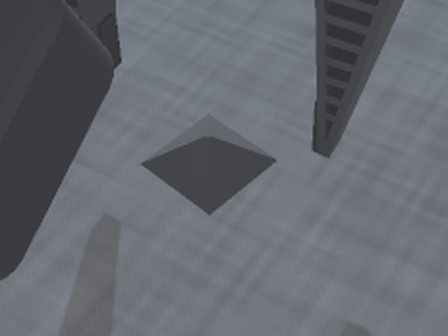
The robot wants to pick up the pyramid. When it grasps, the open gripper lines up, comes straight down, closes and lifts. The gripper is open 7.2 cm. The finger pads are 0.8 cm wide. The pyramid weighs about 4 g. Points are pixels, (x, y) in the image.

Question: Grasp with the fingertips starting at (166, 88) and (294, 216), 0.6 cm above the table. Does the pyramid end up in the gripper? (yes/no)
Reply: no
